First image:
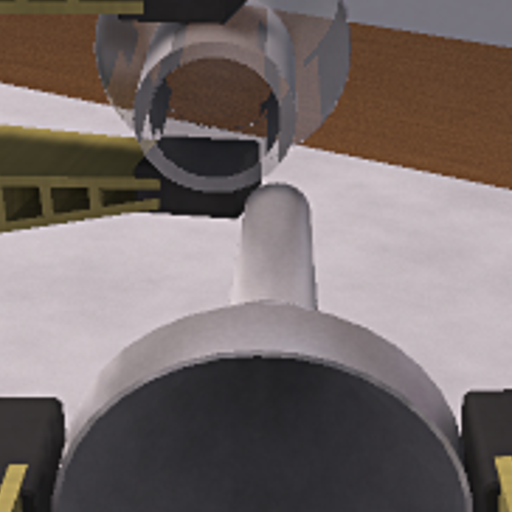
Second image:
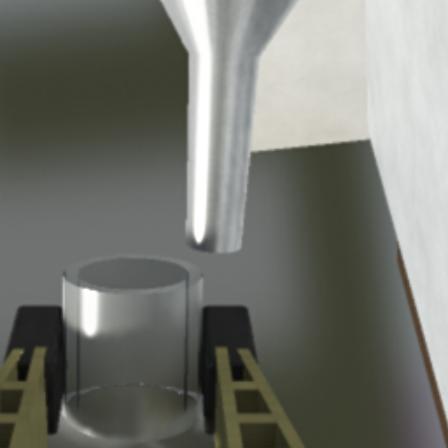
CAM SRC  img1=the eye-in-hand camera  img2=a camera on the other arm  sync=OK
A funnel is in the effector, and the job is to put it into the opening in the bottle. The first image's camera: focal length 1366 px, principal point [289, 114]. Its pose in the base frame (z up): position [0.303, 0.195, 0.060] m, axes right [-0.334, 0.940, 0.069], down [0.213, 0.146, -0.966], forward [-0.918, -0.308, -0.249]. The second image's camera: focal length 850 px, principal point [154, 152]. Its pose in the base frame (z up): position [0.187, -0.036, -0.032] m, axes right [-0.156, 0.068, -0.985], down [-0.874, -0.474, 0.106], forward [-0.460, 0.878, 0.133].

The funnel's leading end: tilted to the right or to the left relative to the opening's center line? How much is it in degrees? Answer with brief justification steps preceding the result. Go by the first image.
Leading end at [277, 211]
50 mm back along its center line: [269, 372]
If it were straight, that would be at [276, 361]
The difference has a component of 5.7 px to the left
At about 6.81 px/mm, that's 5.7 / 6.81 = 0.8 mm
Its rear end leans asin(0.8 / 50) = 1° that way, so its leading end points to the right
Final answer: right, 1°
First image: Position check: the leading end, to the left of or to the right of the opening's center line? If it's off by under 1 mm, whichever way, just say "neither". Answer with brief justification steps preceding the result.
Leading end at [277, 211], opening at [214, 118]
Gap along the axis ≈ 3.4 mm
Pushed straight in, it lands at [277, 203]
Its miss has a component of 67.8 px to the right
Scale that way ≈ 5.55 px/mm
Offset = 67.8 / 5.55 = 12.2 mm
Final answer: right
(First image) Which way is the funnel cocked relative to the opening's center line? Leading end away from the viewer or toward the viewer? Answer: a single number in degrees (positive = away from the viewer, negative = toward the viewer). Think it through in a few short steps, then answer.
Leading end at [277, 211]
50 mm back along its center line: [269, 372]
If it were straight, that would be at [276, 361]
The difference has a component of 11.0 px away from the viewer
At about 5.81 px/mm, that's 11.0 / 5.81 = 1.9 mm
Its rear end leans asin(1.9 / 50) = 2° that way, so its leading end points toward the viewer
Final answer: -2
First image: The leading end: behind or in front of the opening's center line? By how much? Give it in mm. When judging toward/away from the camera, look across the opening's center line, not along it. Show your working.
The first image: leading end at [277, 211], opening at [214, 118]
The second image: leading end at [213, 245], opening at [133, 272]
Let g be the gap along the axis, d the offset away from the first image's camera, and s the offset to the right in the first image
s ≈ 12.2 mm
In the first image it looks 15.4 mm out along the axis: 0.38 g + 0.92 d - 0.06 s = 15.4
In the second image it looks 6.0 mm out along the axis: 0.96 g - 0.04 d + 0.28 s = 6.0
Solving: g = 3.4 mm, d = 16.1 mm
Final answer: behind, 16.1 mm
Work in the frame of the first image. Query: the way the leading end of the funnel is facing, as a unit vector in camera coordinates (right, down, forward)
[0.01, -0.41, 0.91]
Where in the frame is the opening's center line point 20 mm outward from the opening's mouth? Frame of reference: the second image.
[133, 178]
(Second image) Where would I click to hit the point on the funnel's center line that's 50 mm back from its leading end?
[226, 15]
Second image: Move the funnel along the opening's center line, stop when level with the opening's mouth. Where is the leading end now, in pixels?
[213, 260]
